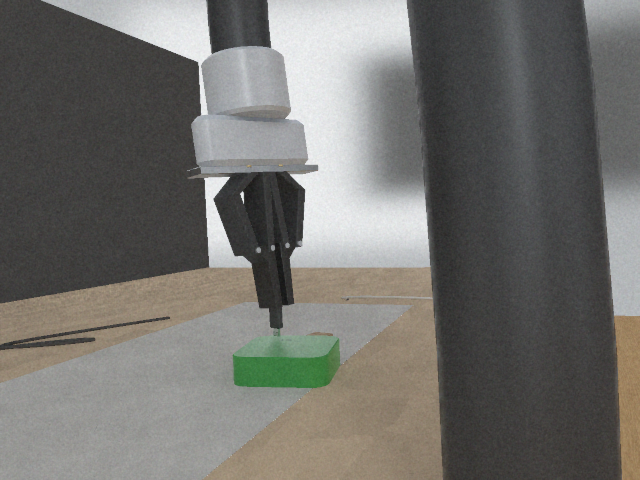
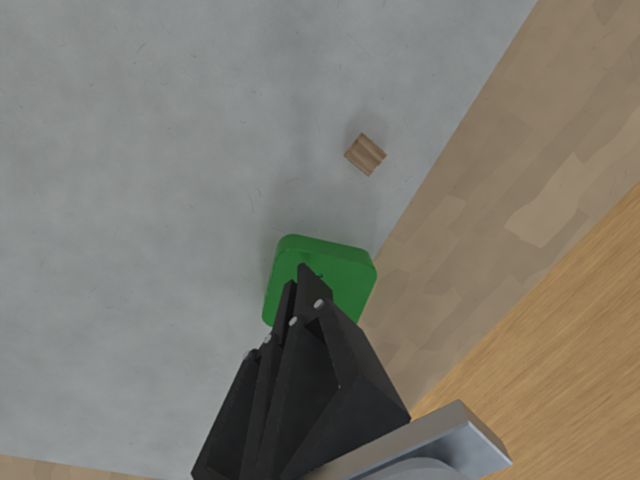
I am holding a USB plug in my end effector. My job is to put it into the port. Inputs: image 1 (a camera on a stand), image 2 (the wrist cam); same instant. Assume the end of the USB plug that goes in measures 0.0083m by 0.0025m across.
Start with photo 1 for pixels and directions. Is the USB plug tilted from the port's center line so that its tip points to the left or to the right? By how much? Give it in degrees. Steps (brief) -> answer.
Tip at [276, 335]
20 mm back along its center line: [275, 312]
If it were straight, that would be at [275, 312]
The difference has a component of 0.1 px to the left
At about 1.19 px/mm, that's 0.1 / 1.19 = 0.1 mm
Its rear end leans asin(0.1 / 20) = 0° that way
So: 0°
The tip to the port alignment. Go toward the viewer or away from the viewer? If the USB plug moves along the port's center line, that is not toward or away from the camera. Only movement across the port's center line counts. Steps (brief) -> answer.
Photo 1: tip at [276, 335], port at [286, 340]
Photo 2: tip at [305, 263], port at [316, 275]
Let g be the gap along the axis, d the offset away from photo 1's camera, and s the offset to the right in photo 1
s ≈ -7.9 mm
In photo 1 it looks 4.0 mm out along the axis: 0.98 g + 0.22 d = 4.0
In photo 2 it looks -8.5 mm out along the axis: 0.56 g - 0.82 d + 0.07 s = -8.5
Solving: g = 1.7 mm, d = 10.8 mm
So: toward
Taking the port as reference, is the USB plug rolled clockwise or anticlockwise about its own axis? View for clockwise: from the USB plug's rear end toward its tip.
clockwise
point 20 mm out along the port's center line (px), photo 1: [285, 316]
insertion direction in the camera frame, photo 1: [0.04, 1.00, 0.04]
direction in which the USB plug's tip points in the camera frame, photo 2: [-0.06, -0.47, 0.88]
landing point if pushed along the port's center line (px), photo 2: [305, 262]
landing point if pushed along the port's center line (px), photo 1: [277, 337]
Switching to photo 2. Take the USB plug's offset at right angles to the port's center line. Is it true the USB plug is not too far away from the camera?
Yes
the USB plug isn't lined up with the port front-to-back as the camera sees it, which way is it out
forward, toward the camera
